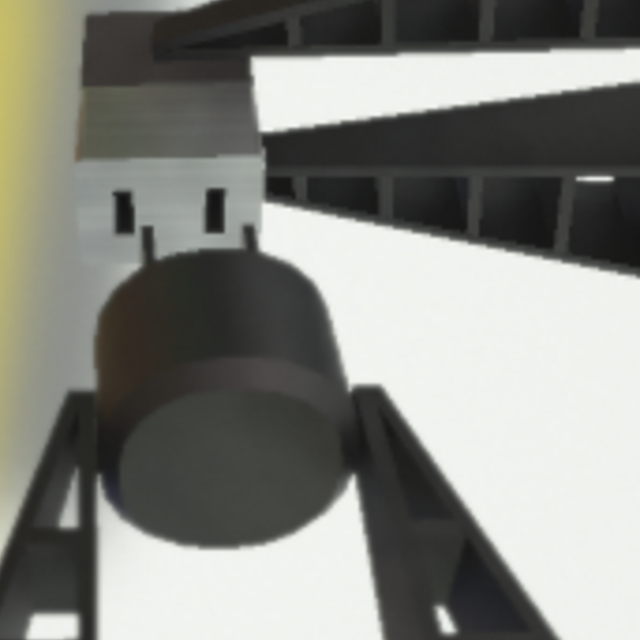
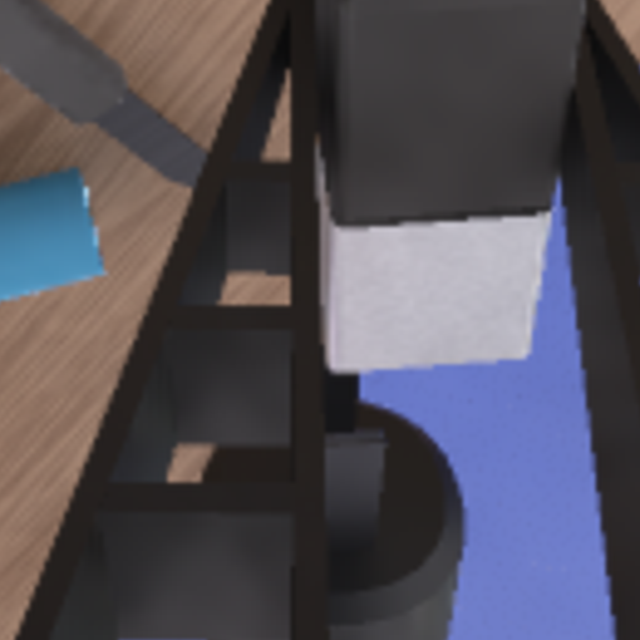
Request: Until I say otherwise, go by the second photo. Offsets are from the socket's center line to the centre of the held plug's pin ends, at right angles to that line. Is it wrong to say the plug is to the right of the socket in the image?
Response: Yes
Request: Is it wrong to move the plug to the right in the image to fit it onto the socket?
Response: No
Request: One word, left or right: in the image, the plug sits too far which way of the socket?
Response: left
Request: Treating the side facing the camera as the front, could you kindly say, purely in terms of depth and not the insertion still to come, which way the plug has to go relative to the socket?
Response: Toward the back
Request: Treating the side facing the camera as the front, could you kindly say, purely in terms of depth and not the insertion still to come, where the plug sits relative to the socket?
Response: In front of it
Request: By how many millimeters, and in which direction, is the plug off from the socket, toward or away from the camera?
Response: 4.3 mm toward the camera
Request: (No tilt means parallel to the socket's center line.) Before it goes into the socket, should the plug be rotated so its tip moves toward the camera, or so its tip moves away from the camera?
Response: It should be rotated so its tip moves toward the camera.
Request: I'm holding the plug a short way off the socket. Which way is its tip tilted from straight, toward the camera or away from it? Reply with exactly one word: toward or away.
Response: away
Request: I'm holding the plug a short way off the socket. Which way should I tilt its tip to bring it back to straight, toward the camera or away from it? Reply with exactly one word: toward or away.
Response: toward
